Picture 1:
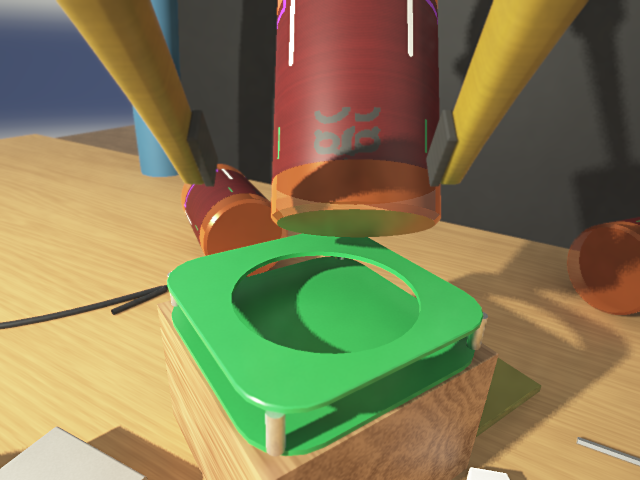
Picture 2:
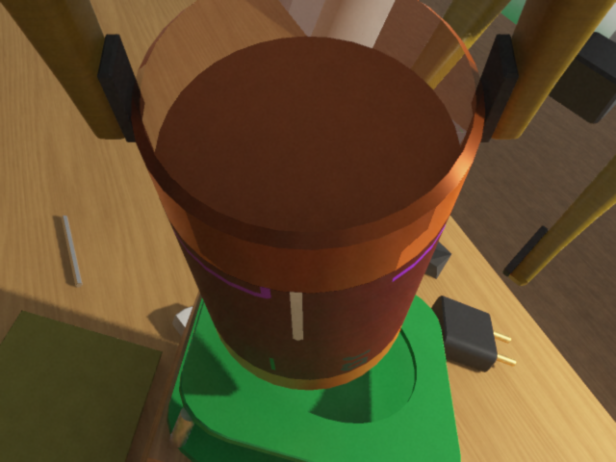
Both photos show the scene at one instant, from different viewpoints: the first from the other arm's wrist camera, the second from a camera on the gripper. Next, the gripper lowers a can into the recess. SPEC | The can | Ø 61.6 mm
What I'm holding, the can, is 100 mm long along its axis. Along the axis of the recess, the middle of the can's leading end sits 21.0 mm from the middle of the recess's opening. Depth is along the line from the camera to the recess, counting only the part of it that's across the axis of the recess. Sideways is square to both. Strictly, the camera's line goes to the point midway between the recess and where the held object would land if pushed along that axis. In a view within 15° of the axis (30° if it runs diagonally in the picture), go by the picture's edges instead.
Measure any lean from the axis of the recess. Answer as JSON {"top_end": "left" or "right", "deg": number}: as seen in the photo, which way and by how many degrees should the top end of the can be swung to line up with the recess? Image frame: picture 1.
{"top_end": "right", "deg": 3.2}

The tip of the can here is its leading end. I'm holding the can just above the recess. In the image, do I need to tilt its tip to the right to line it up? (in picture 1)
No

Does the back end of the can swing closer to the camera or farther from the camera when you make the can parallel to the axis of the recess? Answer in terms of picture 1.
closer

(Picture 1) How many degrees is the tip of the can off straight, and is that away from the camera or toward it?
32.7°, toward the camera

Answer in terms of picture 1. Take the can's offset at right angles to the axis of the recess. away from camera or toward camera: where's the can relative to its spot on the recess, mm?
away from camera, 14.3 mm

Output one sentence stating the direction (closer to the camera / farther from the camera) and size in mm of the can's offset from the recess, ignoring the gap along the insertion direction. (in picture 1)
The can is 14.3 mm farther from the camera.

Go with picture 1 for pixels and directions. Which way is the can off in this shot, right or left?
It's off to the right.

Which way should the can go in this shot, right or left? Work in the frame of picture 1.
It should go left.
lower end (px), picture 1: [354, 225]
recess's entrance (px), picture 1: [326, 292]
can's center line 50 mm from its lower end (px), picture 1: [355, 97]
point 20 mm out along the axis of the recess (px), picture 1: [328, 242]
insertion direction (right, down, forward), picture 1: [-0.04, 0.90, 0.44]
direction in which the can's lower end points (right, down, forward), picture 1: [-0.02, 0.99, -0.12]
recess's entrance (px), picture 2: [329, 338]
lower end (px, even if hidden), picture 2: [308, 294]
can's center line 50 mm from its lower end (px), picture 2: [308, 219]
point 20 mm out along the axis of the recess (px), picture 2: [352, 299]
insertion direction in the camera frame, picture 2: [-0.36, 0.75, 0.56]
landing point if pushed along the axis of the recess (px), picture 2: [285, 336]
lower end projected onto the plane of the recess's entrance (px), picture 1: [350, 275]

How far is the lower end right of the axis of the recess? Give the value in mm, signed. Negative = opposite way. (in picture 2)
-13.4
